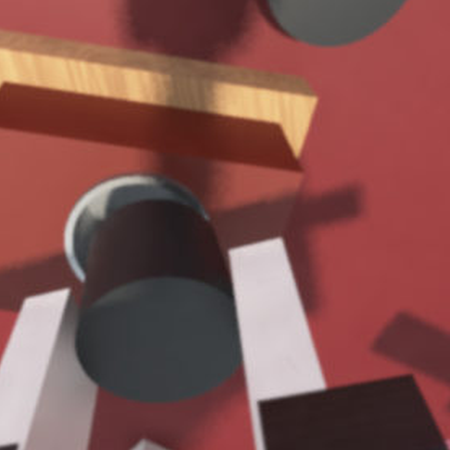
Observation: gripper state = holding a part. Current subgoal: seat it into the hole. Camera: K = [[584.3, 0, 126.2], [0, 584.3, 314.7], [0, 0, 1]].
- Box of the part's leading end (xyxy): [88, 198, 218, 305]
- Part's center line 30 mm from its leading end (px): (161, 340)
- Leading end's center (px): (153, 256)
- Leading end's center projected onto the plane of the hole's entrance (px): (153, 240)
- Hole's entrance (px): (138, 245)
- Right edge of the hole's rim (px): (204, 247)

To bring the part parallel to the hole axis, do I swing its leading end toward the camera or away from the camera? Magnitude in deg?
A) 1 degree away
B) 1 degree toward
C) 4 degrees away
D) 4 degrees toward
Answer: C

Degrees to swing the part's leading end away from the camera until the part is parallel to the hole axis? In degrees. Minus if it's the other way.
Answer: +4

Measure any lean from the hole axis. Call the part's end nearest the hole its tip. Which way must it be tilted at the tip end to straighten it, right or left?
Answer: right

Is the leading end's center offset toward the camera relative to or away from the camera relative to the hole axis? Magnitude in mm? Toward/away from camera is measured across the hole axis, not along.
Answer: Toward, 2 mm

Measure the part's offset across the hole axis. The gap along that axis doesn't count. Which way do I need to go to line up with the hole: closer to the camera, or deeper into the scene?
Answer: Deeper into the scene.
